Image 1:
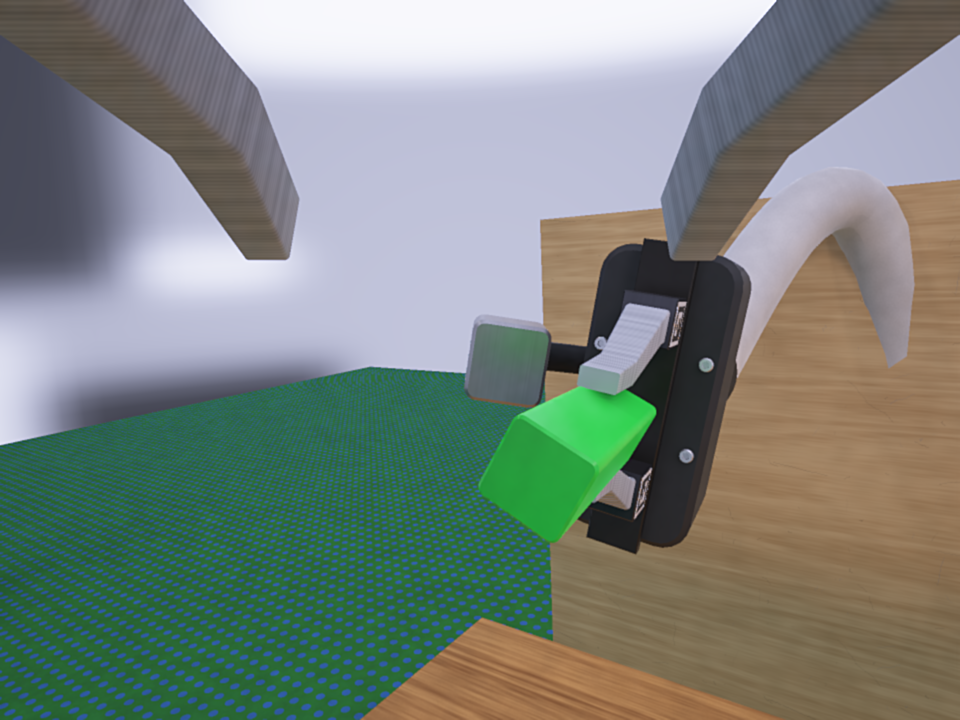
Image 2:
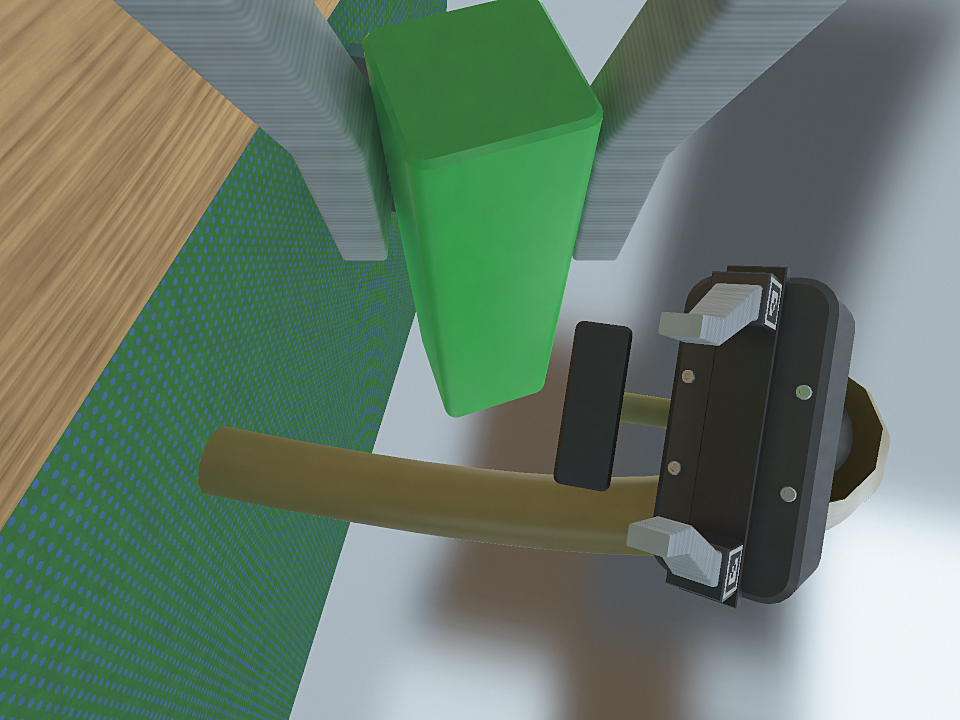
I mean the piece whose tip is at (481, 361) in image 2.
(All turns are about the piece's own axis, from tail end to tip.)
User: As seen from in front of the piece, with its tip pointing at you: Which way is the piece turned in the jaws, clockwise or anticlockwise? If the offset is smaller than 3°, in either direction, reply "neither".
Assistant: clockwise
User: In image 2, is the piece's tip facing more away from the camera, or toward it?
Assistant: away
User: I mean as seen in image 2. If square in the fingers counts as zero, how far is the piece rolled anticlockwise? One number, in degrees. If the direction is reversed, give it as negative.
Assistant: 19
